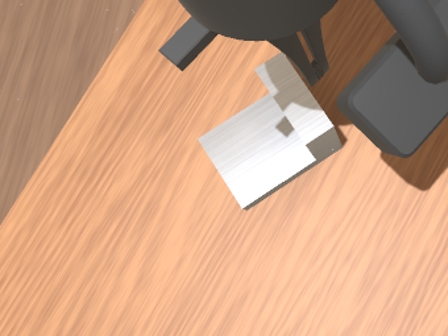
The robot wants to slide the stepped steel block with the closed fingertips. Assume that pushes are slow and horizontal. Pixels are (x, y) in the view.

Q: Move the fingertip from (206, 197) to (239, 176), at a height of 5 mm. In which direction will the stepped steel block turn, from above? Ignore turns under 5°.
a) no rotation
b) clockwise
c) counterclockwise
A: a
